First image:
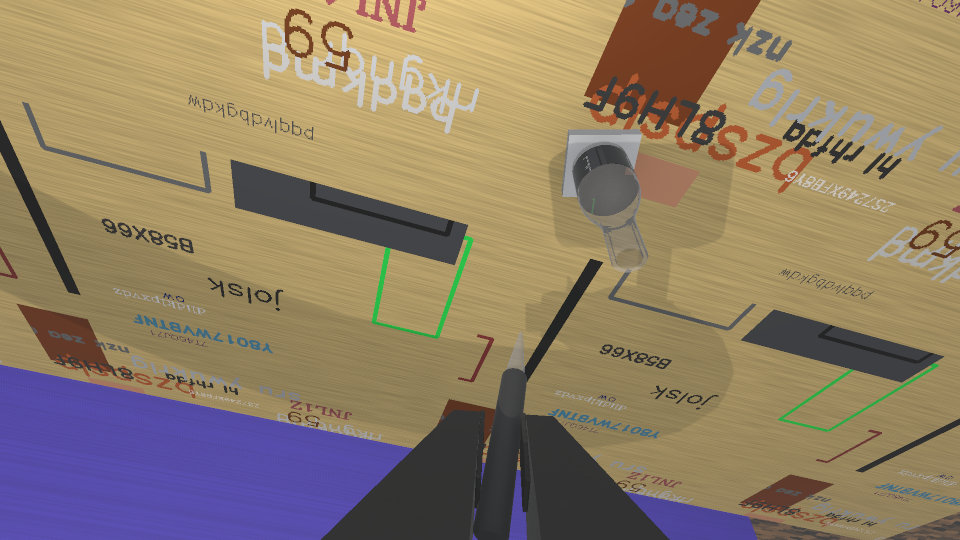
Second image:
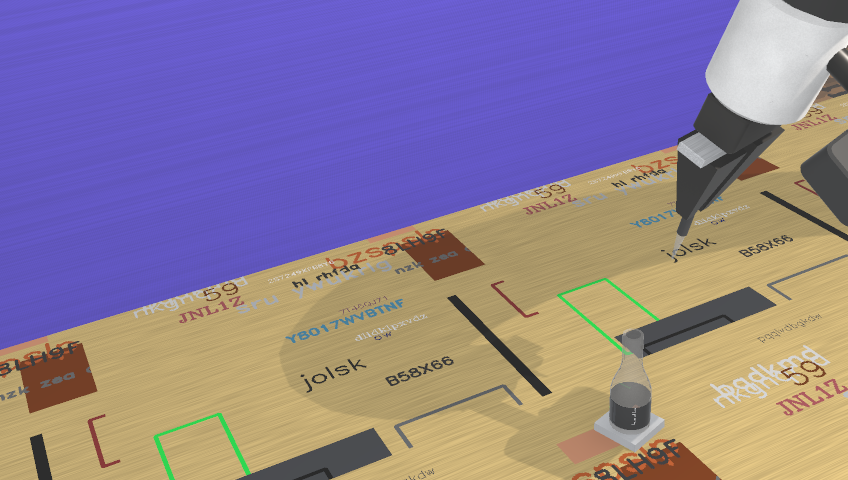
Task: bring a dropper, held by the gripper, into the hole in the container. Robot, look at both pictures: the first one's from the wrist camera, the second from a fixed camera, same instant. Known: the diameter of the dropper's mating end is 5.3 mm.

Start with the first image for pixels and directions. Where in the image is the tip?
(521,333)

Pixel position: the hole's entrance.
(629,258)

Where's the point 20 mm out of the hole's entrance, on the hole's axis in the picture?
(641,296)

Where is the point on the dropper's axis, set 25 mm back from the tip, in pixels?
(512,389)

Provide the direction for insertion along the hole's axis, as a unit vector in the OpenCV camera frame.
[0.07, -0.65, 0.76]

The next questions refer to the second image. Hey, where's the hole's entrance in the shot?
(633,334)

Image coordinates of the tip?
(671,259)

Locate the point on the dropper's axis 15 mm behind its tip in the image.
(679,240)

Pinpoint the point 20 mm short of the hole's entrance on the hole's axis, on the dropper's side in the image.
(634,308)

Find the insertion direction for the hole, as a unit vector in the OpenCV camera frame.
[0.07, 0.86, 0.50]

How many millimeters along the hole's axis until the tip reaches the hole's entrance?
37 mm

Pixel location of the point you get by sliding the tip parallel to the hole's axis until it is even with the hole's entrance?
(668,307)

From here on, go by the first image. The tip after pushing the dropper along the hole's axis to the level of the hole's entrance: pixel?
(520,257)

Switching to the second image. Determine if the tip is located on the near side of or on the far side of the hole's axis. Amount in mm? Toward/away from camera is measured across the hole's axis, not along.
34 mm to the far side

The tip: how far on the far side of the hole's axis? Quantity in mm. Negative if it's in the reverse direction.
34

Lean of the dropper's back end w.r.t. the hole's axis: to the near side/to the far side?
near side

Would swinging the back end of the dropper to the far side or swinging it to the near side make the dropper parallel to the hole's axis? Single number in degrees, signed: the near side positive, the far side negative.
-2

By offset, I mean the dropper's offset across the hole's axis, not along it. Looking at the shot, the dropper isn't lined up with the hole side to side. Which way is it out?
Right

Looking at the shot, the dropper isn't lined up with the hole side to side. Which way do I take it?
Left

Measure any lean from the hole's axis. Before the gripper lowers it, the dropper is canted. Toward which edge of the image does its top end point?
Right

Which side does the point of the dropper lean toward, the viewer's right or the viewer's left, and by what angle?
The viewer's left, 14°

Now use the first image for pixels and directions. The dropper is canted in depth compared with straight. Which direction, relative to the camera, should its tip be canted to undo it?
Toward the camera

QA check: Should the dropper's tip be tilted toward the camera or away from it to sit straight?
The tip should be tilted 14° toward the camera.
